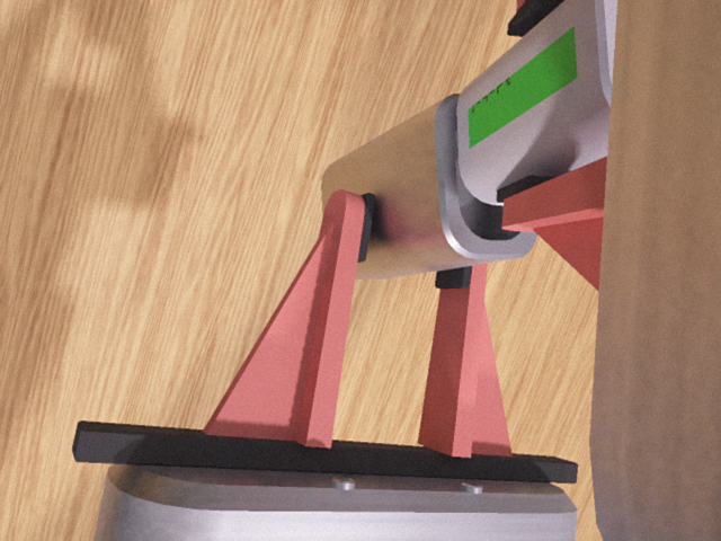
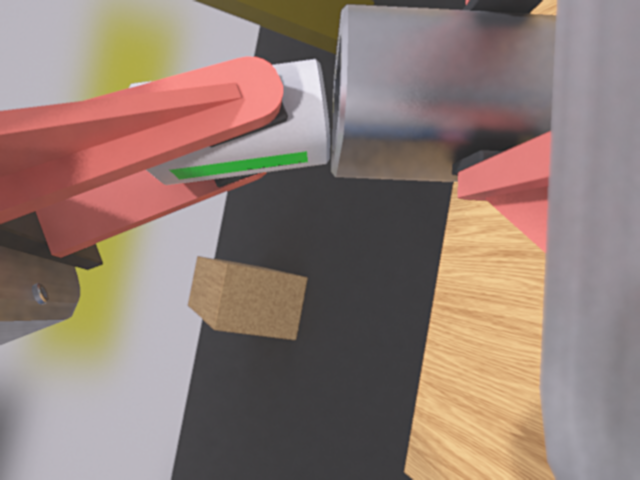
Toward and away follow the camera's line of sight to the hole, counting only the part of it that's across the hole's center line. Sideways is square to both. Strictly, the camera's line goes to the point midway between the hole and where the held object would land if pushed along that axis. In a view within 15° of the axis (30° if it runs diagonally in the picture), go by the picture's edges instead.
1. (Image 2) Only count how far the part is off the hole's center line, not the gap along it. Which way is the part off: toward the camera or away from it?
Away from the camera, 5.3 mm.
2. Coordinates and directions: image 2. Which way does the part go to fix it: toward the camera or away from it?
Toward the camera, 5.3 mm.
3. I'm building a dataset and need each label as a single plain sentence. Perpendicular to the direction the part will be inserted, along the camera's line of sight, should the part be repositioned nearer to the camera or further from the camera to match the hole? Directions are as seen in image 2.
It should be repositioned nearer to the camera.
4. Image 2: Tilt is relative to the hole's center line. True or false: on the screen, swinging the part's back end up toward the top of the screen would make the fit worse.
False
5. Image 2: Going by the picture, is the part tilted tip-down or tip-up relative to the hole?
tip-up
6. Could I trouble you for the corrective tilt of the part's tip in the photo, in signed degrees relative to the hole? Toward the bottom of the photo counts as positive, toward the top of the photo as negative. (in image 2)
+9.8°
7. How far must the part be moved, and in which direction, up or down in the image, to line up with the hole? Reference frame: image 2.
3.4 mm up
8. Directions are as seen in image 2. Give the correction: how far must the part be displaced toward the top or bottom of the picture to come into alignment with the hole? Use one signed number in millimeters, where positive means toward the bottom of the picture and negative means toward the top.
-3.4 mm
